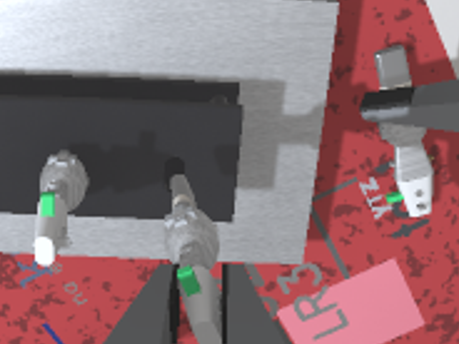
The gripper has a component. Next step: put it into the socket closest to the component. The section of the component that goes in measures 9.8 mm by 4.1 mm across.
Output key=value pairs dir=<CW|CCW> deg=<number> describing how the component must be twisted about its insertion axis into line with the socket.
dir=CW deg=24
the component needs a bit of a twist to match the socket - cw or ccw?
cw
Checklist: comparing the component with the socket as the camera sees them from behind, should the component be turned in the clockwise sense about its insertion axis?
Yes
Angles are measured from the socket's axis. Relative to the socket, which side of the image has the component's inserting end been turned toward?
Left
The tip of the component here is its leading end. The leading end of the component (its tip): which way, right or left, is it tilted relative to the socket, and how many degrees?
Left, 5°
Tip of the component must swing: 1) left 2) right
2
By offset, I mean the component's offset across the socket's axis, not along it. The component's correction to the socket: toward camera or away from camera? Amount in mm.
Away from camera, 4.1 mm.
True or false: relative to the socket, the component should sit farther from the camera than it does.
True
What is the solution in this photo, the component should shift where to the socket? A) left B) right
A
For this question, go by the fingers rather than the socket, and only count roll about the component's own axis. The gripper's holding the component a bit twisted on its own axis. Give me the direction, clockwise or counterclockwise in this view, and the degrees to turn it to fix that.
Clockwise, 19°
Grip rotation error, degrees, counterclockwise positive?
+19°
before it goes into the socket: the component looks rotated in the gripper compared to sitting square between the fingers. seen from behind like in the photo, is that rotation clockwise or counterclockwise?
counterclockwise
